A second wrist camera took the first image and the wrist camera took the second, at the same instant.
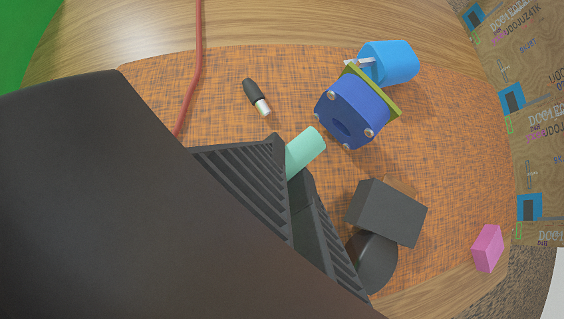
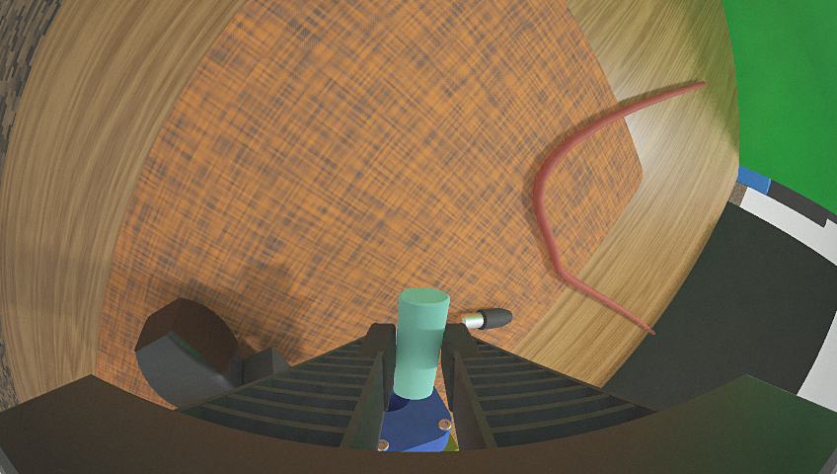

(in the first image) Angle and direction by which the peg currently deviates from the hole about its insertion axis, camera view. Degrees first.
22° clockwise

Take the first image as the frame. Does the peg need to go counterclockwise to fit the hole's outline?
Yes

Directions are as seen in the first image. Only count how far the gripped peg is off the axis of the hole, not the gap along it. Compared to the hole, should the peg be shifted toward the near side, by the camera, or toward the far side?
Toward the far side, 10.4 mm.

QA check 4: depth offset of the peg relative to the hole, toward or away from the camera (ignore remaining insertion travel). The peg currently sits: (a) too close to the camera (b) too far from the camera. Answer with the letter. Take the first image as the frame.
a

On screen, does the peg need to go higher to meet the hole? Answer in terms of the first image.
No

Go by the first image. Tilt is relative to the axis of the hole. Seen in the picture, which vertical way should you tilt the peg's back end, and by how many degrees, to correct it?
Down, 4°

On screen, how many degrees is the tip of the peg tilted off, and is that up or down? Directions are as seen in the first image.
4°, down
